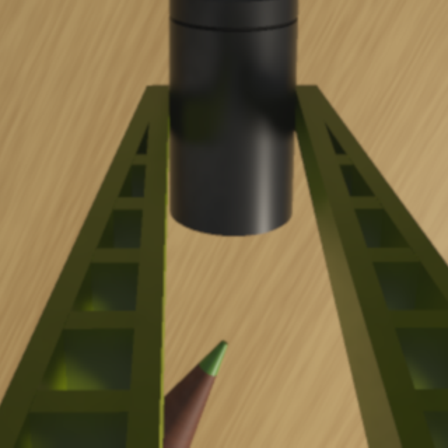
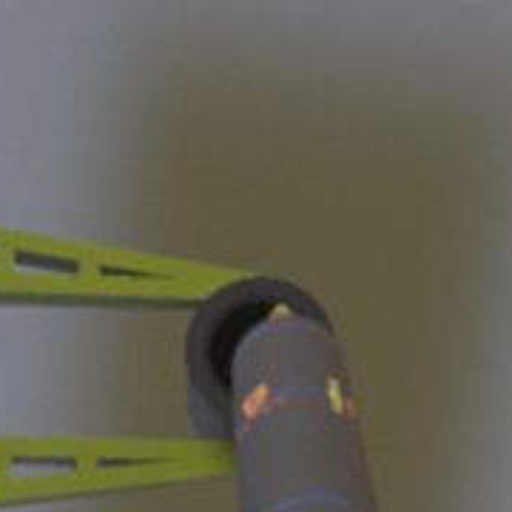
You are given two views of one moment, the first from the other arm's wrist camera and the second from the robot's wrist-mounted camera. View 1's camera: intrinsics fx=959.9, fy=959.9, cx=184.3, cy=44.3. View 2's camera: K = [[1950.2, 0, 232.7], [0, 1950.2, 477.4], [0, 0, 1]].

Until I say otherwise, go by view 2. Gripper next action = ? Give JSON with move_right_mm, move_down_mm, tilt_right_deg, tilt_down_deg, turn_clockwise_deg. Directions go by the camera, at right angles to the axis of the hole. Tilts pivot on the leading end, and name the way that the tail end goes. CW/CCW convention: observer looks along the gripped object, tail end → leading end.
{"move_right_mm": -1.9, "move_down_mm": -0.7, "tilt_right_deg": 0, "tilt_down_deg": -29, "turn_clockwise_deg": 0}
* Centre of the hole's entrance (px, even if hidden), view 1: (230, 209)
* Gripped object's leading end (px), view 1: (224, 342)
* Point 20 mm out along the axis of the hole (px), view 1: (229, 310)
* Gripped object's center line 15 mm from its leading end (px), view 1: (185, 403)
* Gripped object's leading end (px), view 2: (281, 310)
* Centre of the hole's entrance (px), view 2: (260, 350)
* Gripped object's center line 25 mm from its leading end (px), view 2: (289, 370)
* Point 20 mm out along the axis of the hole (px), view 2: (264, 319)
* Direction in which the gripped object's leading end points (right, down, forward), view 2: [-0.01, -0.36, 0.93]
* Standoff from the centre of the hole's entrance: 28 mm
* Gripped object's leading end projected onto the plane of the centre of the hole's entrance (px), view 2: (274, 354)
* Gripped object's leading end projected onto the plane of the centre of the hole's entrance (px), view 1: (226, 205)

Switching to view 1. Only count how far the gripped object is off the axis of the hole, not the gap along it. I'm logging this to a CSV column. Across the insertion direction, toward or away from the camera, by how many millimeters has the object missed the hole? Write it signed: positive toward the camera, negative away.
-2

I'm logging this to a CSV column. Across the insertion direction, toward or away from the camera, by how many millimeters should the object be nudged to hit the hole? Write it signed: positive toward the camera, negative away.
2
